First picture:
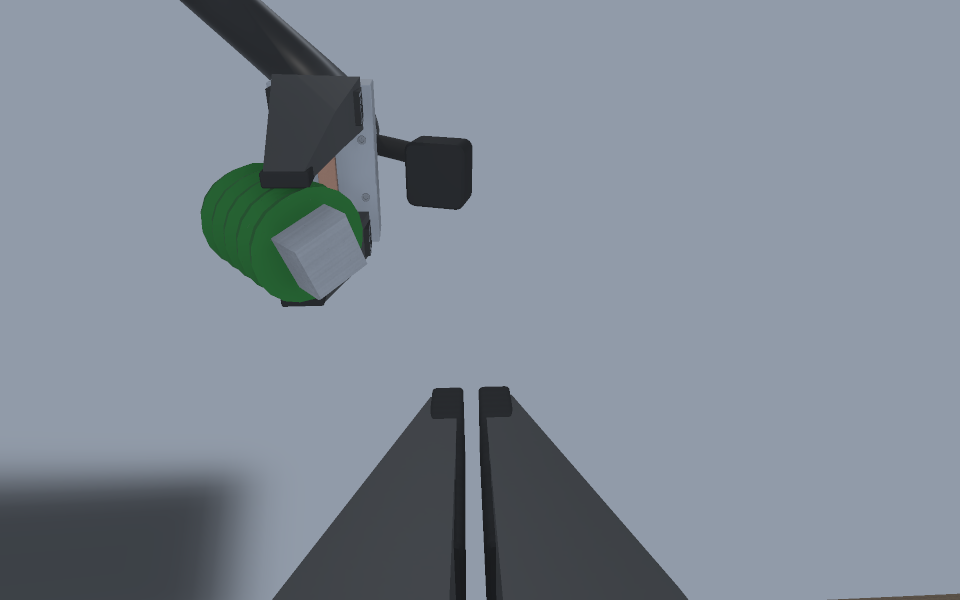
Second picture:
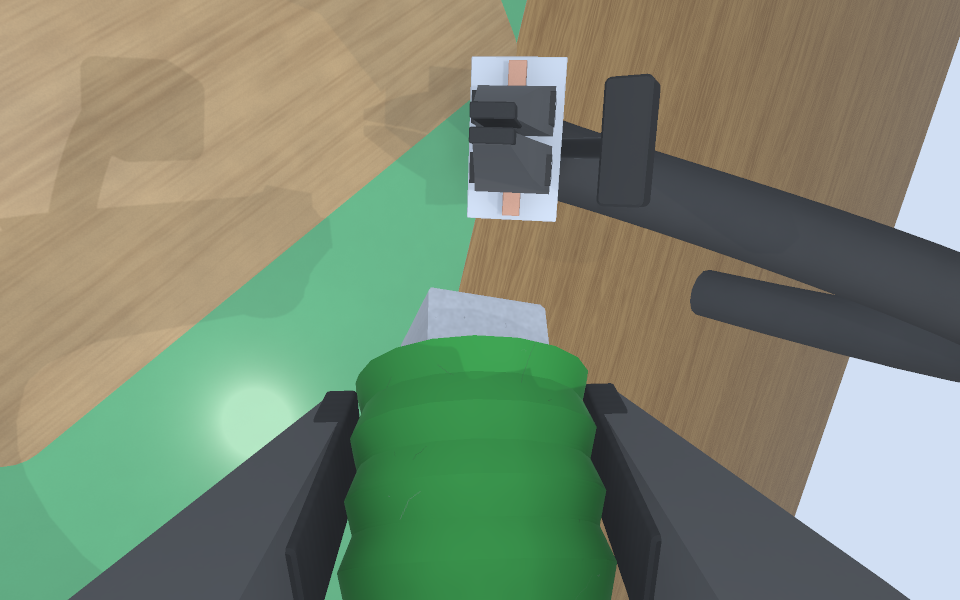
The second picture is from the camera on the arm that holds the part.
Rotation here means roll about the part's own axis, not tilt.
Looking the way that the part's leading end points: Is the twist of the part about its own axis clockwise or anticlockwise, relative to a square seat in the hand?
clockwise
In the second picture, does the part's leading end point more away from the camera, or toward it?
away
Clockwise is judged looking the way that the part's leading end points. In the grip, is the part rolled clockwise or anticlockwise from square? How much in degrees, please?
19° clockwise
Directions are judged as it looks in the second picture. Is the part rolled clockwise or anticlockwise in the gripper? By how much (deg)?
19° clockwise
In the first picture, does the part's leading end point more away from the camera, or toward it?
toward
